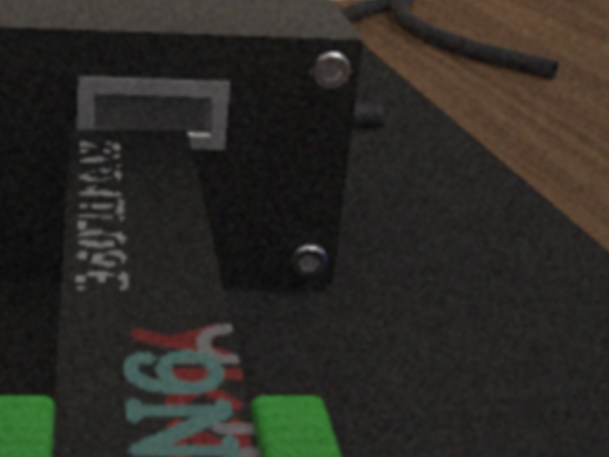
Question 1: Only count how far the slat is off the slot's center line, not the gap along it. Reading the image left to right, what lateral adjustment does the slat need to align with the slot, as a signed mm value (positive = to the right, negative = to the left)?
+4.7 mm
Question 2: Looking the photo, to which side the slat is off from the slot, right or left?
Left
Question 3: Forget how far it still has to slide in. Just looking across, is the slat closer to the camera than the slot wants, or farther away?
farther away
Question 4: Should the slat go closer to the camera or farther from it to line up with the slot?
Closer
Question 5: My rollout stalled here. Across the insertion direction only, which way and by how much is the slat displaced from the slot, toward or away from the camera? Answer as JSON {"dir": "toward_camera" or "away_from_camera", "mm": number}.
{"dir": "away_from_camera", "mm": 4.3}
